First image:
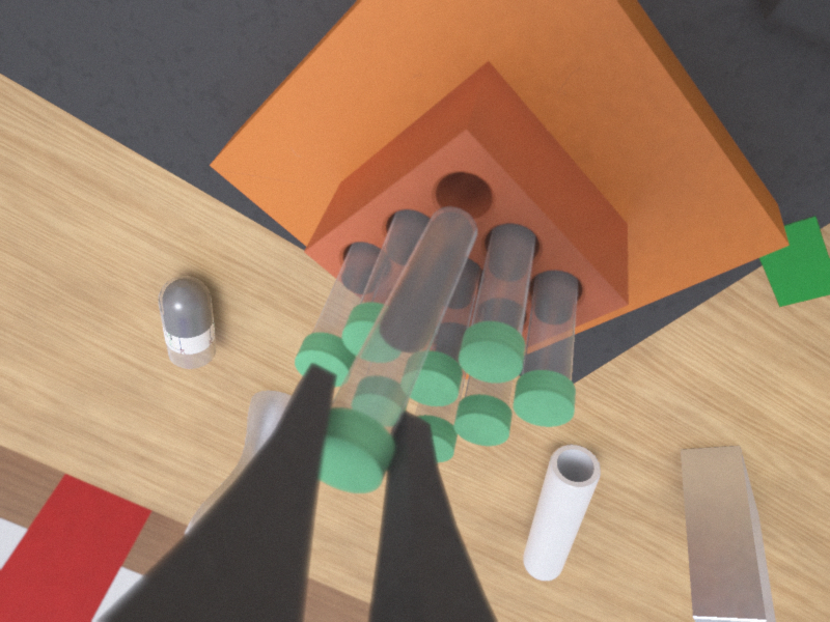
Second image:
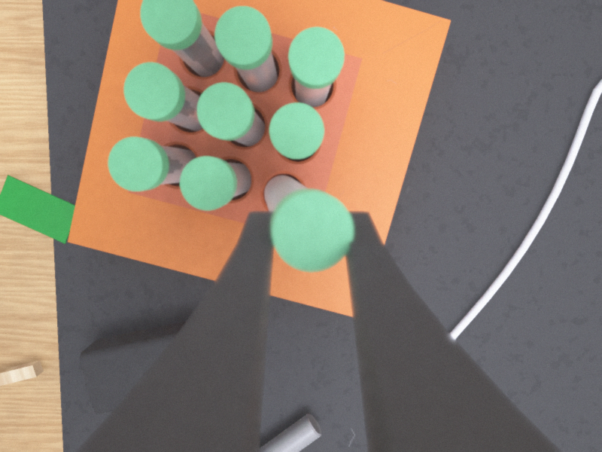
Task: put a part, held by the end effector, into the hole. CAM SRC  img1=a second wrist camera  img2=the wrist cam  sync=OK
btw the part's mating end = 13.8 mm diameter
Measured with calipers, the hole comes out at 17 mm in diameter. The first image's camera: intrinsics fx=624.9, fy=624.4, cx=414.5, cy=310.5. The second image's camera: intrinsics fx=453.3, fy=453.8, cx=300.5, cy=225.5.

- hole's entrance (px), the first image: (463, 198)
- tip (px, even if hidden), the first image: (454, 226)
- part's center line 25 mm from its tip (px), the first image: (429, 278)
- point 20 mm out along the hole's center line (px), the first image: (450, 242)
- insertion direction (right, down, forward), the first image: [0.22, -0.71, 0.67]
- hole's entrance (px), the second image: (283, 194)
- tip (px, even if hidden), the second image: (282, 193)
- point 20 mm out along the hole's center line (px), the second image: (281, 197)
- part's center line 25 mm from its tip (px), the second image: (287, 200)
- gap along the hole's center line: 12.2 mm
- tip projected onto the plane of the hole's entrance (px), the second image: (283, 191)
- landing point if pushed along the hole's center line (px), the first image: (461, 201)
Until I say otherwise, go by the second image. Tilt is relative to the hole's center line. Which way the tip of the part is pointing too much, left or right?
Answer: It points too much to the left.
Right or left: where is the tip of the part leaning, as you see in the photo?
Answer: left
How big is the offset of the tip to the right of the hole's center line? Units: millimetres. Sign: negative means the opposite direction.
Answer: 0.0
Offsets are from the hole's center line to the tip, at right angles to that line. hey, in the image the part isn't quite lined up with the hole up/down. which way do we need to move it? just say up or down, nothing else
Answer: down
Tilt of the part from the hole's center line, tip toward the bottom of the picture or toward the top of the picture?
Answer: up
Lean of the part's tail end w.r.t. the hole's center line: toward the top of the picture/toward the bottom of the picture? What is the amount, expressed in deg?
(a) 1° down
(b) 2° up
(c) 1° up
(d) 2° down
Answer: d
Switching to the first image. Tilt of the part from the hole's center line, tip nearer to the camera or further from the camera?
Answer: further
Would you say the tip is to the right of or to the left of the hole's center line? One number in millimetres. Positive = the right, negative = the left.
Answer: -0.3
